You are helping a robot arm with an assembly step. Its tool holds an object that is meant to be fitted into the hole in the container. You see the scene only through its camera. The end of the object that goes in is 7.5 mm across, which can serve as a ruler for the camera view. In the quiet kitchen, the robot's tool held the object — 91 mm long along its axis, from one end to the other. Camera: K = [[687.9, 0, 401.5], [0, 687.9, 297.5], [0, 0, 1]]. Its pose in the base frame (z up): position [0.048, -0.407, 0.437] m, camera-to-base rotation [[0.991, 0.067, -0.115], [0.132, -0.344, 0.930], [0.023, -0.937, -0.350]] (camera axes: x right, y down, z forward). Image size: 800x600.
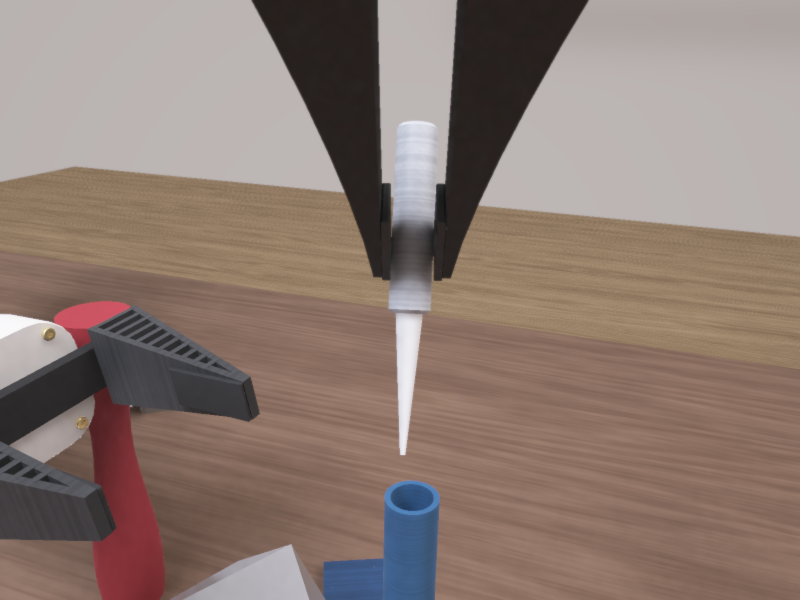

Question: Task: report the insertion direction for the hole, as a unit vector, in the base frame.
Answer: [0.00, 0.00, -1.00]

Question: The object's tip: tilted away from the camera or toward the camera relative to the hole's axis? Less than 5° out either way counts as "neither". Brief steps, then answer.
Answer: If it were straight, the object would be seen about 57° from end-on
It's seen about 78° from end-on
Its rear end leans 78 - 57 = 21° away from the camera, so its tip points toward the camera
Final answer: toward

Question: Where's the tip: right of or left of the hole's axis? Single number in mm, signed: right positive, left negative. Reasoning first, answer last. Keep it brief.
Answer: Tip at (402, 454), hole at (412, 497)
Gap along the axis ≈ 10.7 mm
Pushed straight in, it lands at (401, 487)
Its miss has a component of 10.6 px left
Scale that way ≈ 3.61 px/mm
Offset = 10.6 / 3.61 = 2.9 mm
Final answer: -2.9

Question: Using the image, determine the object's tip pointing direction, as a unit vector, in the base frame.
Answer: [0.02, -0.37, -0.93]

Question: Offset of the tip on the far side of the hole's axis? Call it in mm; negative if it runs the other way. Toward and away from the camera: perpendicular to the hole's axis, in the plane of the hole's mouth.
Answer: 4.3

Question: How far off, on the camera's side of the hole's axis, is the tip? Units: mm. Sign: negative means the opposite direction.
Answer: -4.3

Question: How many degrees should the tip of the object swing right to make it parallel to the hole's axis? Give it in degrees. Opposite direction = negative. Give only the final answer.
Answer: 1

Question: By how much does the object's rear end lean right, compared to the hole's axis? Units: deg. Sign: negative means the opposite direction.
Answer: 1

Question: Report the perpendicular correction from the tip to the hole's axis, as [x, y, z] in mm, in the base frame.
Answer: [3.4, -3.9, 0.0]

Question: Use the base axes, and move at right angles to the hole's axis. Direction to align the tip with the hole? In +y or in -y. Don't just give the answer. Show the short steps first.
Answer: Move right ≈ 2.9 mm, along [0.99, 0.11, 0.00]
Move away from the camera ≈ -4.3 mm, along [-0.11, 0.99, 0.00]
y: 2.9 × 0.11 + -4.3 × 0.99 = -3.9 mm
Final answer: -y
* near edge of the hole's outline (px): (411, 511)
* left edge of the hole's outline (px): (390, 496)
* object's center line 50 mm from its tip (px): (411, 272)
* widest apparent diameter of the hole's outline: 43 px
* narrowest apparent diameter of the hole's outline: 27 px
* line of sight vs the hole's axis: 53°
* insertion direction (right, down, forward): [-0.02, 0.94, 0.35]
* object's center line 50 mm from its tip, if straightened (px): (407, 282)
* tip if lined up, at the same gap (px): (413, 463)
